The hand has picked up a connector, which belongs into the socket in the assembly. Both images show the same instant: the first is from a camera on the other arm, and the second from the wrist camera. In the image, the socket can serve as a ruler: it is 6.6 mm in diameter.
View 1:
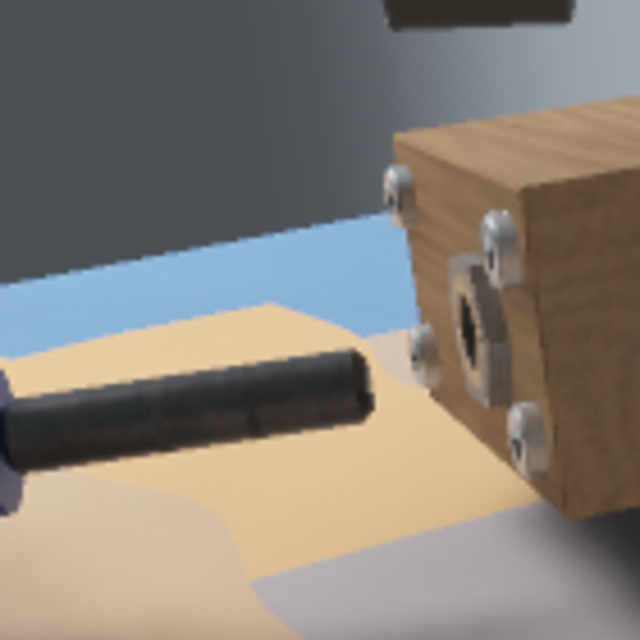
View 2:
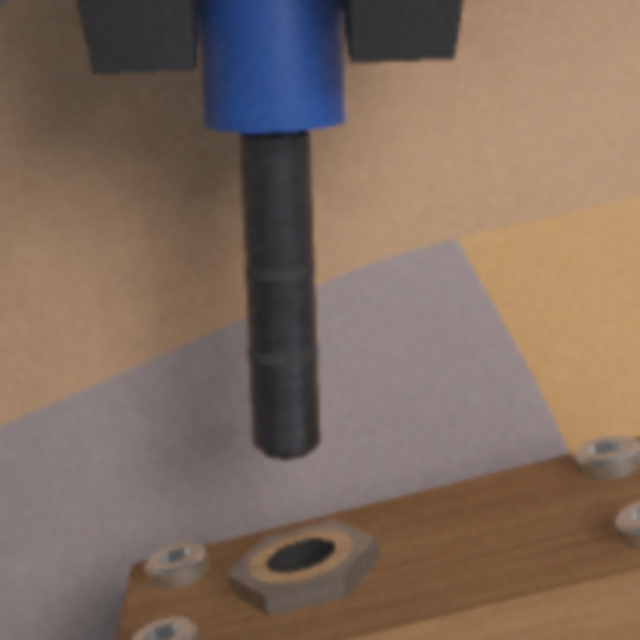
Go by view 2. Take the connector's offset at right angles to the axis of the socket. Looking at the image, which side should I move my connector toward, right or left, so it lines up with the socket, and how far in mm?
Left, 1.4 mm
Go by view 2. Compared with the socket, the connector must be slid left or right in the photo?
Left
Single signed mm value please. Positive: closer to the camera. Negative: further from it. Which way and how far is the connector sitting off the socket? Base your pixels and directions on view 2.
-2.9
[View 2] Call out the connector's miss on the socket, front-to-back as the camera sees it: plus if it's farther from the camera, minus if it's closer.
+2.9 mm
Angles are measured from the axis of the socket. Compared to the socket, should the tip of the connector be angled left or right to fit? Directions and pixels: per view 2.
Right.
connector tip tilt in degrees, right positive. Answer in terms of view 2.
-13.4
